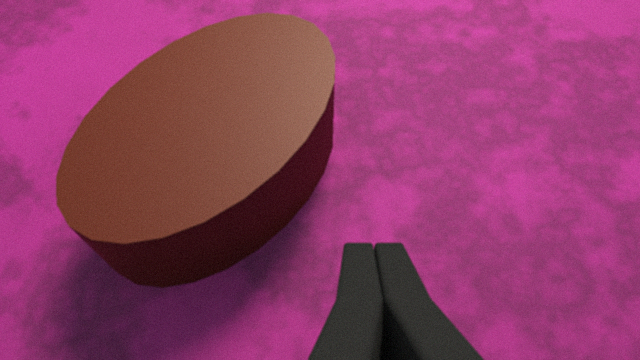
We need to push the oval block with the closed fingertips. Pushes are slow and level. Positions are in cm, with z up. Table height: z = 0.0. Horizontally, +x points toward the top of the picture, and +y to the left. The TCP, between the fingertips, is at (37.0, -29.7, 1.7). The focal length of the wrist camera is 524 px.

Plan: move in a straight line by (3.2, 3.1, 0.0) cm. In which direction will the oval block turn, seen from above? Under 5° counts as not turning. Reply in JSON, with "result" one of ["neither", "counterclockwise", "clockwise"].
{"result": "neither"}

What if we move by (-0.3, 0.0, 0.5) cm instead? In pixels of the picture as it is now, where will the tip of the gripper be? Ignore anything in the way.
(374, 300)

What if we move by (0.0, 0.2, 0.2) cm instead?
(362, 288)

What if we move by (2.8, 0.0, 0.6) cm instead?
(368, 163)

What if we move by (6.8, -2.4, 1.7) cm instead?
(461, 3)
